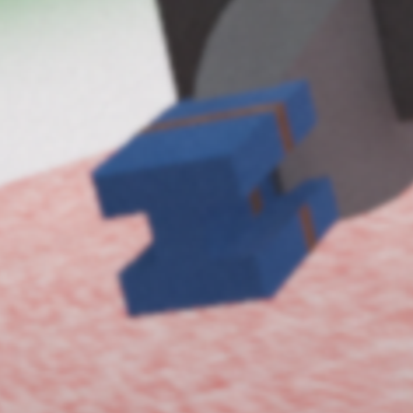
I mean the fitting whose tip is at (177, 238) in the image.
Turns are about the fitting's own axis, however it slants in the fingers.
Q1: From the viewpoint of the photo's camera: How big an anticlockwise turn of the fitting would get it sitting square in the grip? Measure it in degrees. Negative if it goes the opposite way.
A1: 5
